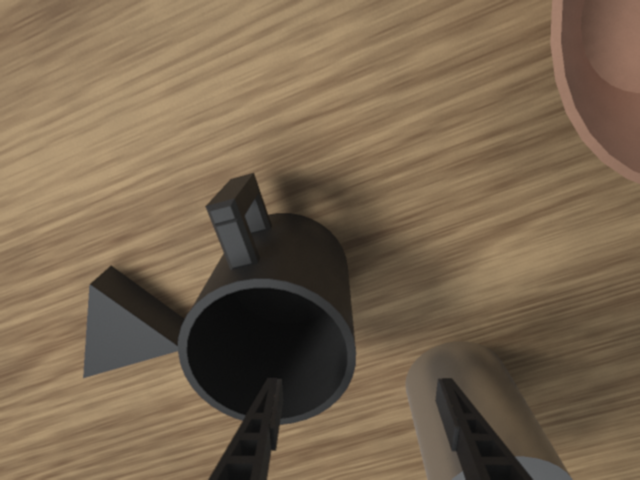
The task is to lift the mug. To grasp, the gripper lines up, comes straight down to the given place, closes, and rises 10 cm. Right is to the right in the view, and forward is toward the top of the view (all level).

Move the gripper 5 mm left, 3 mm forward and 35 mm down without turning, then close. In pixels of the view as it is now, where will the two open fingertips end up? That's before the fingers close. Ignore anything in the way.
(279, 328) and (406, 327)

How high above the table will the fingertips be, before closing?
57 mm

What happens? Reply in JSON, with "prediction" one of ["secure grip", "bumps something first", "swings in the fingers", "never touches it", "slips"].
{"prediction": "secure grip"}
